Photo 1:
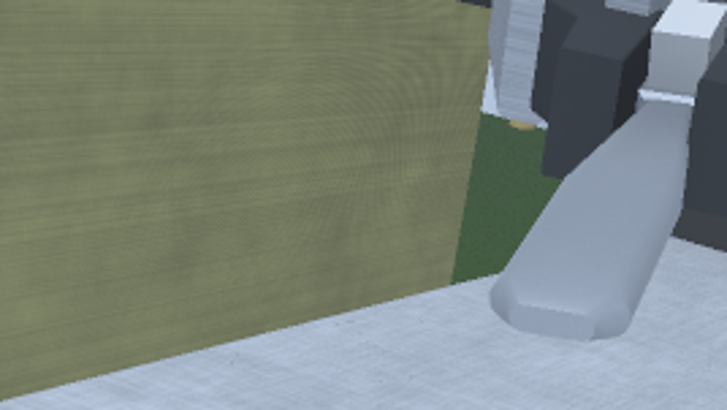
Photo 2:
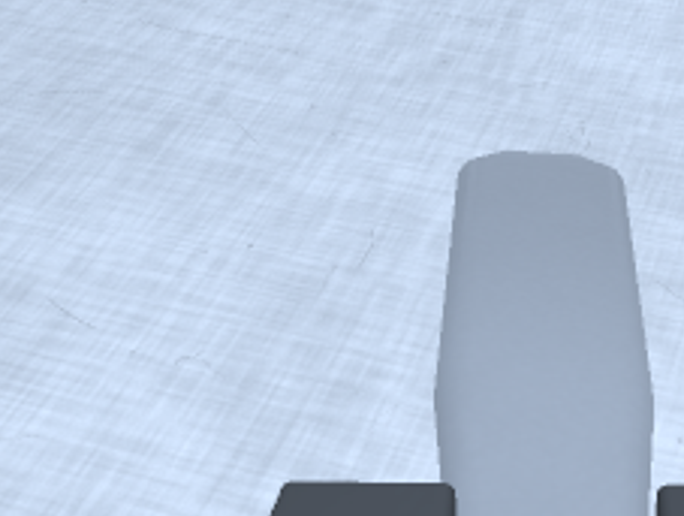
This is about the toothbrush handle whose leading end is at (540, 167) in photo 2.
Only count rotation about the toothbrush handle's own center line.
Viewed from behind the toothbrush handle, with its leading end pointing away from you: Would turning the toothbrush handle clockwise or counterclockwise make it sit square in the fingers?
counterclockwise
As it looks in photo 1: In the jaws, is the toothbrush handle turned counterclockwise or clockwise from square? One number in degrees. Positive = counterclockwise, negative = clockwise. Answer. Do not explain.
4
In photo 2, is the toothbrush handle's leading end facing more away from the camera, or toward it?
away
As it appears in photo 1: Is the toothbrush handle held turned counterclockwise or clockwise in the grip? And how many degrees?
4° counterclockwise
